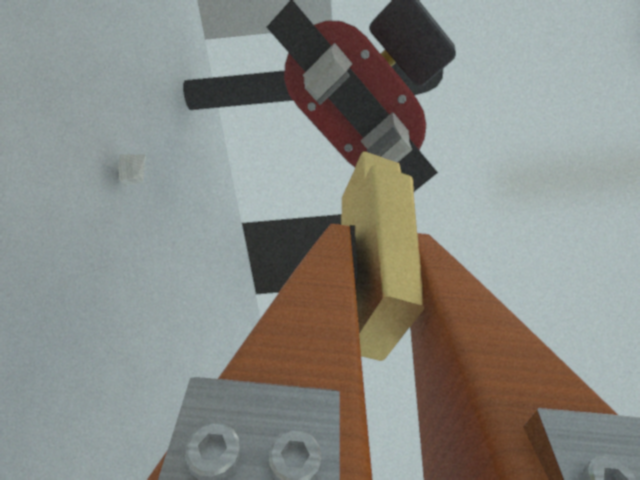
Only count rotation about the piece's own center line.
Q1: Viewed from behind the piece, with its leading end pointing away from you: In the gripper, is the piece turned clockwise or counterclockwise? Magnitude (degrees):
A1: Clockwise, 13°

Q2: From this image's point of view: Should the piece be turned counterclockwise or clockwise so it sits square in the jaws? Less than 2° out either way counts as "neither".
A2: Counterclockwise

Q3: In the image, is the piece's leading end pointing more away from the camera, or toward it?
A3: Away
